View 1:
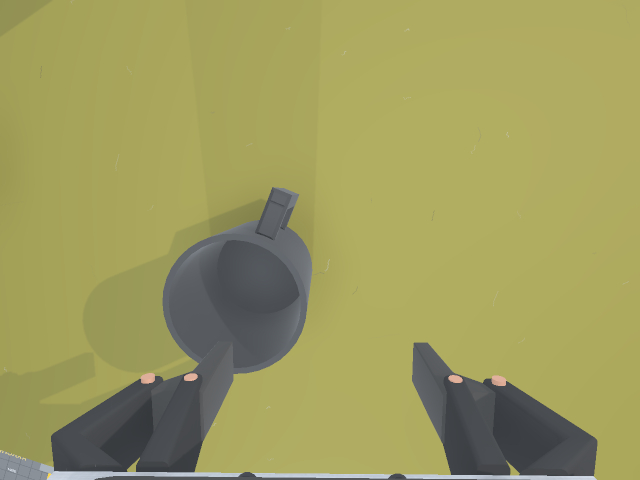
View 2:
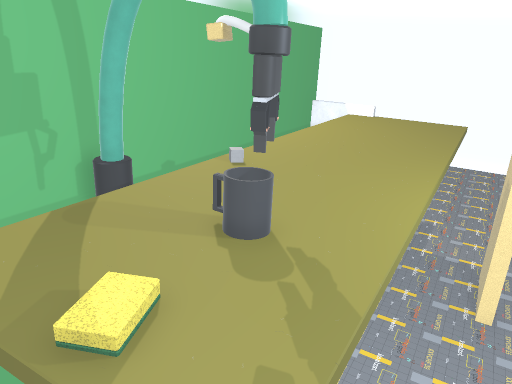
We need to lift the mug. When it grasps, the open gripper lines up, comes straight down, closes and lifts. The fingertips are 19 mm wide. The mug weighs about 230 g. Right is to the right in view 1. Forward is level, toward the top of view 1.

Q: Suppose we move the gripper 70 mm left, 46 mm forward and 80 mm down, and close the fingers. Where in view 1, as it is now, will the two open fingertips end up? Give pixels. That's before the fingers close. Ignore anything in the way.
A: [155, 239] and [279, 240]

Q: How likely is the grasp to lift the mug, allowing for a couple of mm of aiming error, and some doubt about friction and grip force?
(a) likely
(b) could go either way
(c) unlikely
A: c
